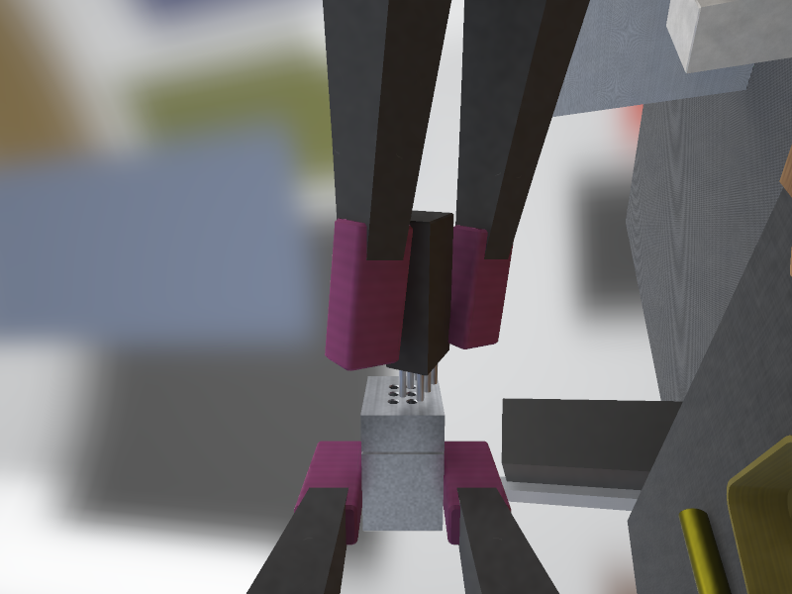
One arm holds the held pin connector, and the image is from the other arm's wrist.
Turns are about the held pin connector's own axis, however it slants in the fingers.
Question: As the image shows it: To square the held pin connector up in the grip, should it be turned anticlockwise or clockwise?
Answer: clockwise

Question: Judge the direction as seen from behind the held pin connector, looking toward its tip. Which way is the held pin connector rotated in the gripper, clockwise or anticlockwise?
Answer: anticlockwise

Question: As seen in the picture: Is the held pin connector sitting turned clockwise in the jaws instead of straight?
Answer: no

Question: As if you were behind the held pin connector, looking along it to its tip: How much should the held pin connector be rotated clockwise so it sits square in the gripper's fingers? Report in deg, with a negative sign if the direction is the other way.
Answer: 26
